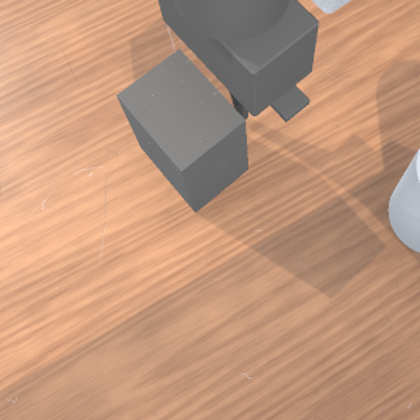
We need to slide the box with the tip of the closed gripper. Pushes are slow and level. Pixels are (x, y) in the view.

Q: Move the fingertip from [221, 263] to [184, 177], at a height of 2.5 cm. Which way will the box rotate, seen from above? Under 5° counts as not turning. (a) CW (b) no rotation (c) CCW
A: a
